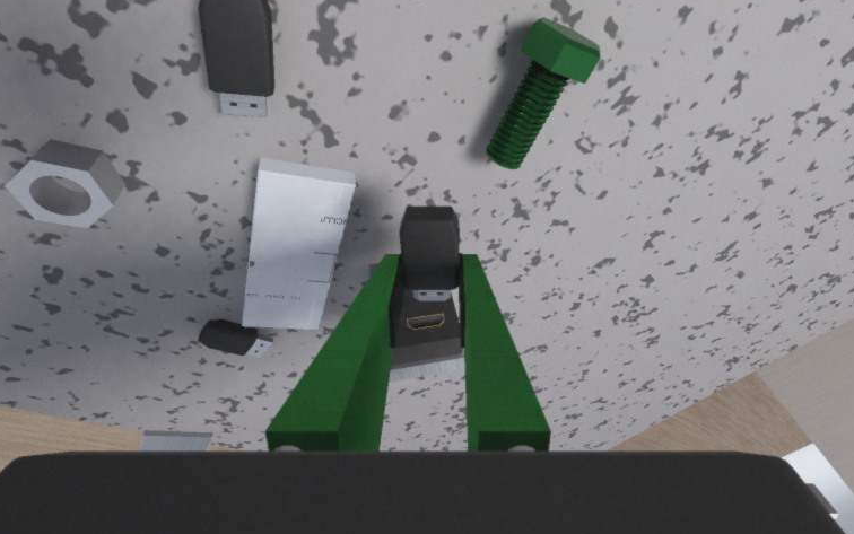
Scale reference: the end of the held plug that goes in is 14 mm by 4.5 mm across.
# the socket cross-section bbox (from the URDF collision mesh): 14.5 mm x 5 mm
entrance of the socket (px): (426, 321)
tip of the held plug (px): (432, 296)
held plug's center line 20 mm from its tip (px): (430, 259)
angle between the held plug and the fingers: 72°
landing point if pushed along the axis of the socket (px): (432, 325)

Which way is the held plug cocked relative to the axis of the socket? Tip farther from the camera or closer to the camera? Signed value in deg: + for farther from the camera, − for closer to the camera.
-1

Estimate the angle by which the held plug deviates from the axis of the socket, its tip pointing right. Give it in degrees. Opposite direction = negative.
+1

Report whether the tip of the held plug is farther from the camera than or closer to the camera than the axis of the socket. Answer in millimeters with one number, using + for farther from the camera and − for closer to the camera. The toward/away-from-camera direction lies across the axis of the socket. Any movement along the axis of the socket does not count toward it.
-2

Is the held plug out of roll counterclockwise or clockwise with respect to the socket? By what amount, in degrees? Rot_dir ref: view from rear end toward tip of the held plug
12° clockwise

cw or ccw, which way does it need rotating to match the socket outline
ccw
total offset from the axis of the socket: 3 mm
